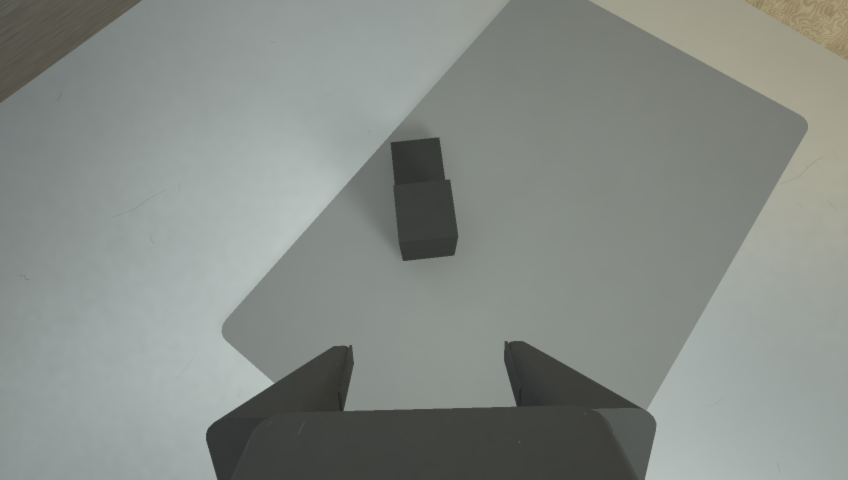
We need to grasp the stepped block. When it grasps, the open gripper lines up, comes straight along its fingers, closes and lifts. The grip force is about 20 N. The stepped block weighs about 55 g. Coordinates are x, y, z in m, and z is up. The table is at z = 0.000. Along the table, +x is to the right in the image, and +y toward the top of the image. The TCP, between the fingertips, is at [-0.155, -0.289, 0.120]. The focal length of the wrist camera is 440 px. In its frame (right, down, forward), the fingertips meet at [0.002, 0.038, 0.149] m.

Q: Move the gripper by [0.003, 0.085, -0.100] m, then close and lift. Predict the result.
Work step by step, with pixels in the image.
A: Open fingertips: [391, 220] and [474, 218]
Their height above the table: 0.020 m
Way in: clear.
The fingers overlap it by 0.028 m from their tips.
Width at the pads: 0.035 m
Once gripped, the pads press on it about 5° from head-on.
Weight: about 55 g
Center of mass: [423, 209]
The pads can hold that.
Answer: It's held firmly, and lifts cleanly.
